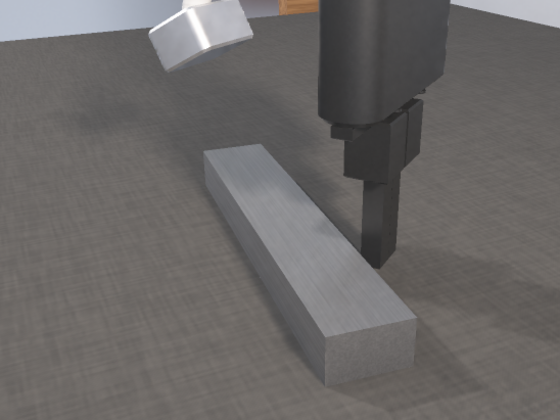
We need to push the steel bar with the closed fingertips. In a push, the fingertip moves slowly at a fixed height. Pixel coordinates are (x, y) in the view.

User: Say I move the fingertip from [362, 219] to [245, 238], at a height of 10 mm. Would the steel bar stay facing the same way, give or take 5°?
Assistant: No.
